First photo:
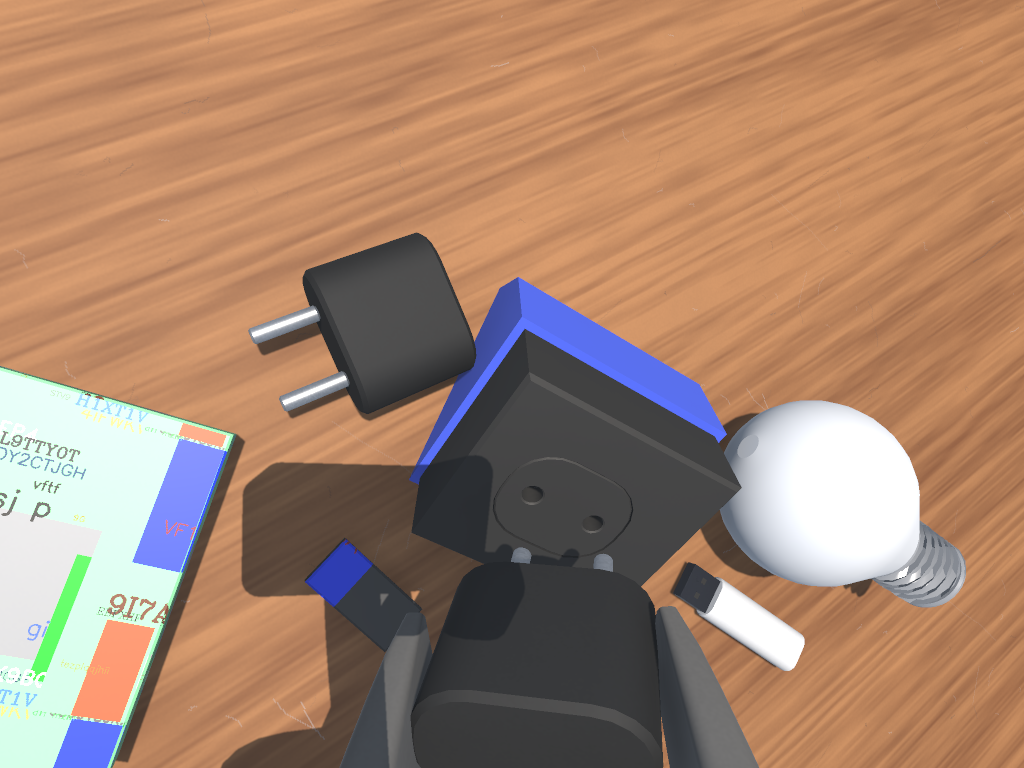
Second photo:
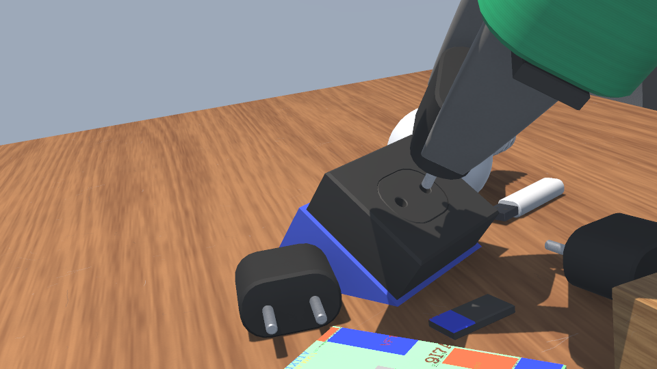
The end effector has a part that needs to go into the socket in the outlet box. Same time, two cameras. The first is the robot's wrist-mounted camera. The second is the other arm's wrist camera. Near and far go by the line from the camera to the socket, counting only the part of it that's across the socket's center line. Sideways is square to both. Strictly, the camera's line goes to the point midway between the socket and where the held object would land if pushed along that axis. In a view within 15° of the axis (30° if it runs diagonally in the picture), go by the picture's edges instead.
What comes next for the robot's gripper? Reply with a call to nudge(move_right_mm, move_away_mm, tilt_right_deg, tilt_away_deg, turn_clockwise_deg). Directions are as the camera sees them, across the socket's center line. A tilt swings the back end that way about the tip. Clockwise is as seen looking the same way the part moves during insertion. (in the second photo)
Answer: nudge(0.6, 2.1, 4, 13, 35)
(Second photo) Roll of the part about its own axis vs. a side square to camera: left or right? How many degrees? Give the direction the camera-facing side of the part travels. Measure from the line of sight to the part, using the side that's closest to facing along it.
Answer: 13 degrees right
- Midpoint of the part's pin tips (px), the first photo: (562, 556)
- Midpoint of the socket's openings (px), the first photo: (563, 510)
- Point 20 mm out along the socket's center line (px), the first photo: (571, 568)
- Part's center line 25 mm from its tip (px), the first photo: (550, 636)
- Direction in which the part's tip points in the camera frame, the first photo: [0.17, -0.39, 0.91]
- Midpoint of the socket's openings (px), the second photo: (413, 195)
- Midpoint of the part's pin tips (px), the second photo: (428, 168)
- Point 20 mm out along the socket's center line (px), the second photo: (434, 162)
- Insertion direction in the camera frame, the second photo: [-0.36, 0.69, 0.62]
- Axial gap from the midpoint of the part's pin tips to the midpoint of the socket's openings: 17 mm
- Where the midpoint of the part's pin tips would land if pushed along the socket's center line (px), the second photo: (410, 196)
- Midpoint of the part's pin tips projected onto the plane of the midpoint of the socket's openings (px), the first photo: (556, 507)
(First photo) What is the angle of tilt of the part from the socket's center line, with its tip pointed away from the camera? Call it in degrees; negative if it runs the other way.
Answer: 9
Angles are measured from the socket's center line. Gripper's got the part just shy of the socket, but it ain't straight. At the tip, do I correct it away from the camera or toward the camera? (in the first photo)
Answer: Toward
